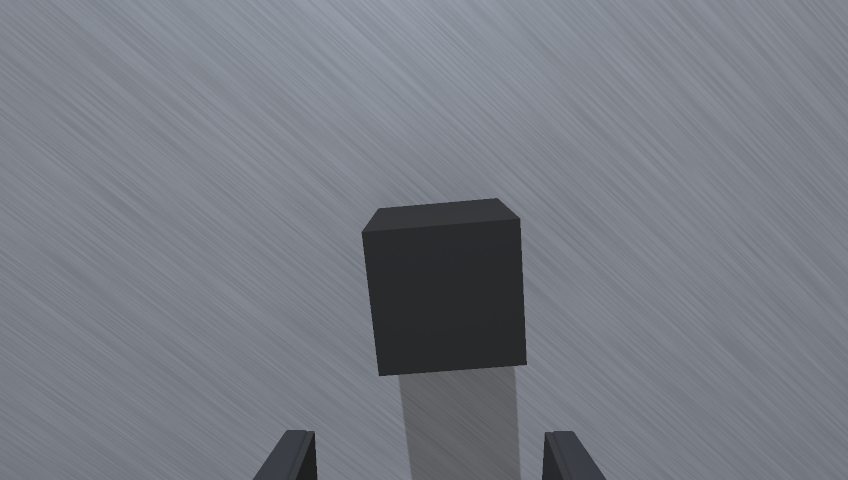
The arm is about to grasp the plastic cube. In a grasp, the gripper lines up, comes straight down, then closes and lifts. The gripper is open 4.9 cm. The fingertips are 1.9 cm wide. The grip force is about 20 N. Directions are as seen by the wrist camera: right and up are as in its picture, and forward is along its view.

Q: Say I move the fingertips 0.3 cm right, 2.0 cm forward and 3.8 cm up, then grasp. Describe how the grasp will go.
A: It's held firmly, and lifts cleanly.

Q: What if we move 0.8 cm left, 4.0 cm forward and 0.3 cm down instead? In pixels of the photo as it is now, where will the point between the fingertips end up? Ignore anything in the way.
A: [402, 414]

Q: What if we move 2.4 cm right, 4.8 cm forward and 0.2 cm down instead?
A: [503, 402]

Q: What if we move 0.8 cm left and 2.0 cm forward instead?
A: [397, 430]

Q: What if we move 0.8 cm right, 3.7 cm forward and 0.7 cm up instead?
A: [454, 385]

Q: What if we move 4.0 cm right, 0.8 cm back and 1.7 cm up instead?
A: [627, 403]

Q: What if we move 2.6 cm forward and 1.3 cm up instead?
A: [428, 373]
